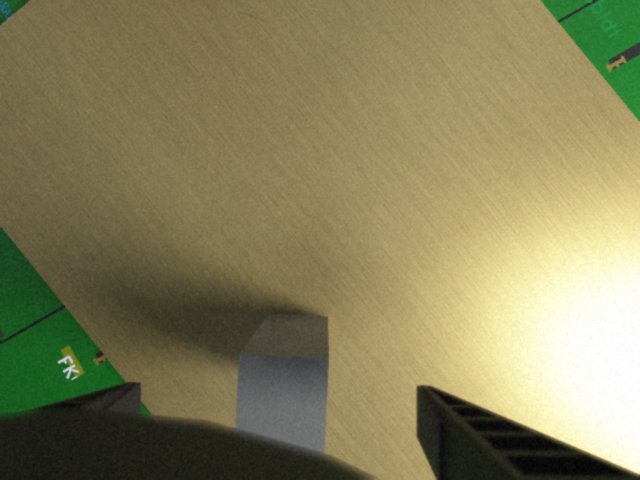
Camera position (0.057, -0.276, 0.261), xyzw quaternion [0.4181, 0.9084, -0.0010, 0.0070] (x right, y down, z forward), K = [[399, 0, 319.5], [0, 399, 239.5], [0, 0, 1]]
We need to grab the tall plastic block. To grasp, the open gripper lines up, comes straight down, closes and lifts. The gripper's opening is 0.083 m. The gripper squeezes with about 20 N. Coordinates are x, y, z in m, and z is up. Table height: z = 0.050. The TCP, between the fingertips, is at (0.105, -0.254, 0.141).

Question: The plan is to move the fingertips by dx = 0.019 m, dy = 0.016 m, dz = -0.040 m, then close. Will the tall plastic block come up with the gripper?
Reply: Yes

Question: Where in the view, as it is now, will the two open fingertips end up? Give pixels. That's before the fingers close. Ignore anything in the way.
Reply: (186, 426) and (392, 429)

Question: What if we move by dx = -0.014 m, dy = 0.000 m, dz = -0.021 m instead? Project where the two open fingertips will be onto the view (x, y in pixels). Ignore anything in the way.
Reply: (195, 351) and (429, 353)

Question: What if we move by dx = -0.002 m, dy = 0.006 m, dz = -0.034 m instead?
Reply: (197, 377) and (412, 379)

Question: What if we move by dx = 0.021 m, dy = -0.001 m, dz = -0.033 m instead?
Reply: (144, 410) and (359, 413)
